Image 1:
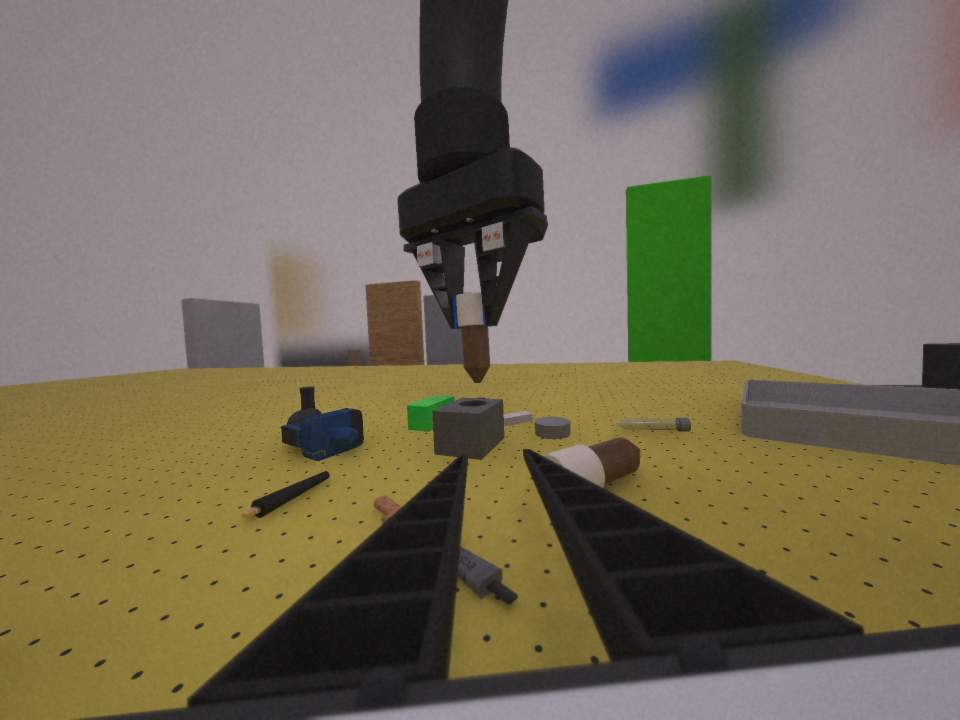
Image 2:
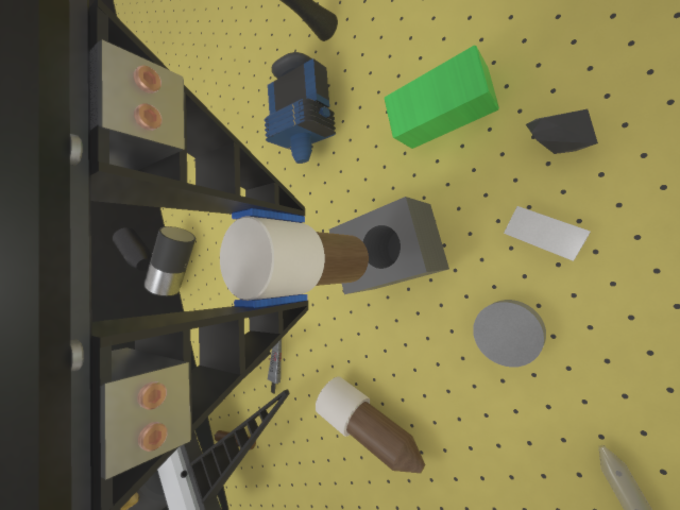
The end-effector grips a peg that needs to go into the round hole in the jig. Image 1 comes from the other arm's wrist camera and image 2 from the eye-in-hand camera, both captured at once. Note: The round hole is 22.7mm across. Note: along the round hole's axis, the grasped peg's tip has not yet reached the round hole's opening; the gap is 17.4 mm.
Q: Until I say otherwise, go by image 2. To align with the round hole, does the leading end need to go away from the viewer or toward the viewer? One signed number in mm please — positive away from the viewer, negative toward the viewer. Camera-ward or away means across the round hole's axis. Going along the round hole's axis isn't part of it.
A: 0.3
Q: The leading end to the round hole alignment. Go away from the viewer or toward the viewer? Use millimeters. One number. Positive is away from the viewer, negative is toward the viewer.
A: 0.3
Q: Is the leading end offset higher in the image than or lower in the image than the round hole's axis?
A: Lower
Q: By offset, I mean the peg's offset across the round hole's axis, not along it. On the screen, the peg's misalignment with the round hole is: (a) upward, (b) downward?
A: (b) downward
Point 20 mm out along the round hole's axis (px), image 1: [471, 379]
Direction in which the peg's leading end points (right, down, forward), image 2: [0.59, 0.01, 0.81]
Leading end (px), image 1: [477, 382]
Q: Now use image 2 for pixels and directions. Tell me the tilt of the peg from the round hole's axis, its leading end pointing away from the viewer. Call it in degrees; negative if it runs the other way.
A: 0
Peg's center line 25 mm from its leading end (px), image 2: [331, 258]
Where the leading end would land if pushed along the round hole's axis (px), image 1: [478, 404]
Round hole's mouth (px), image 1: [472, 403]
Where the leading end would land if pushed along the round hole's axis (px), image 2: [381, 258]
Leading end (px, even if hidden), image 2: [363, 258]
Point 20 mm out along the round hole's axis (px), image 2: [359, 246]
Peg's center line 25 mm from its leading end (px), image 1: [476, 351]
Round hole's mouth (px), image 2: [380, 246]
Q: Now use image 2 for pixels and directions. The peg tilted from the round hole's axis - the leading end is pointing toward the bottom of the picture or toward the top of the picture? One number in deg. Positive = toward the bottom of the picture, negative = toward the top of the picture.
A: 1
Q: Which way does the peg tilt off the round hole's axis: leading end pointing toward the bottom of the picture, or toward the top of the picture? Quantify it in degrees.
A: 1° down
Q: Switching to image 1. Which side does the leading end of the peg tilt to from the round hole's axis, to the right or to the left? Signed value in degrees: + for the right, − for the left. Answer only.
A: 1
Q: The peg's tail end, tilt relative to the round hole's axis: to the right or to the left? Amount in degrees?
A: 1° left
